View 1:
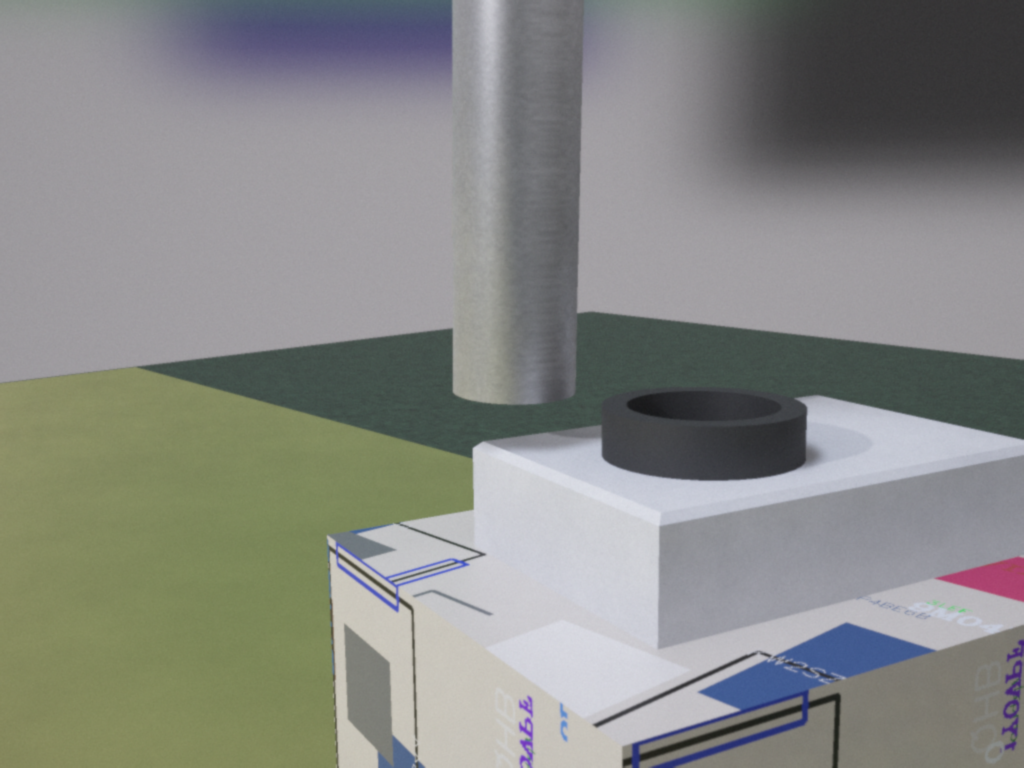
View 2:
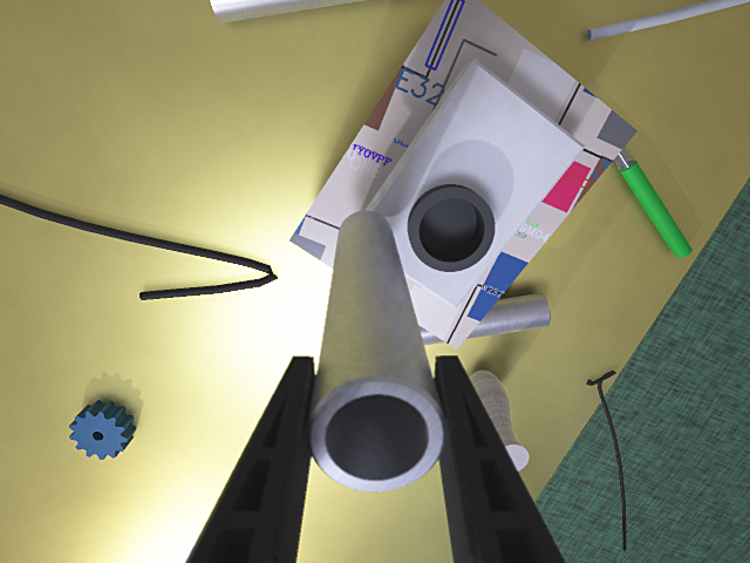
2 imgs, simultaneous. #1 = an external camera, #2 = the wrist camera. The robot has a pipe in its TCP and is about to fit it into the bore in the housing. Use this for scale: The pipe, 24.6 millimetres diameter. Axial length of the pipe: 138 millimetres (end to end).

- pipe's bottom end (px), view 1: (514, 390)
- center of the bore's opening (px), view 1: (703, 405)
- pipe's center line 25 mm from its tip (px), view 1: (515, 266)
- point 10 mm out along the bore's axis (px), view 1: (704, 352)
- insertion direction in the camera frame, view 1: [0.01, 0.98, 0.18]
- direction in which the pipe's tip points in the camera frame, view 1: [-0.01, 0.98, 0.21]
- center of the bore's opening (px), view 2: (451, 230)
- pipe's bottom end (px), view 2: (365, 237)
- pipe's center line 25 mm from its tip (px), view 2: (366, 253)
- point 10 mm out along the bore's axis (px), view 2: (455, 236)
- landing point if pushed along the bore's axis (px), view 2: (365, 237)
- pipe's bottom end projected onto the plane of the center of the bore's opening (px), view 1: (514, 393)
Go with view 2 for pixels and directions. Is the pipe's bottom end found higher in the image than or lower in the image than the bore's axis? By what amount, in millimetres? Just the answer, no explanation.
3.0 mm lower
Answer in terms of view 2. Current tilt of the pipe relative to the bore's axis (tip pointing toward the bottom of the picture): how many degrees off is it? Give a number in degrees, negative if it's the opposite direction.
-1
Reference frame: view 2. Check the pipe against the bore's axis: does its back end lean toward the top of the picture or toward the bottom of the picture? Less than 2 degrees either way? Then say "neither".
neither
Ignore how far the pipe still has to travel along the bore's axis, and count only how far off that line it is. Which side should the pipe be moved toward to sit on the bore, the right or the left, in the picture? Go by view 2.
right
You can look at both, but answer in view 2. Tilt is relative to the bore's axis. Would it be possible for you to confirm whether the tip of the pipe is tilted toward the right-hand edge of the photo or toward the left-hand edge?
It is tilted toward the left-hand edge.
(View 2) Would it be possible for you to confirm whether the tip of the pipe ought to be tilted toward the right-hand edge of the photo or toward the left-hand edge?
It ought to be tilted toward the right-hand edge.
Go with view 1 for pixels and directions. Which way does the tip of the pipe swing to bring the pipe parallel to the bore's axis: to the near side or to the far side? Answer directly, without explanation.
near side
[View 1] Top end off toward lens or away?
toward
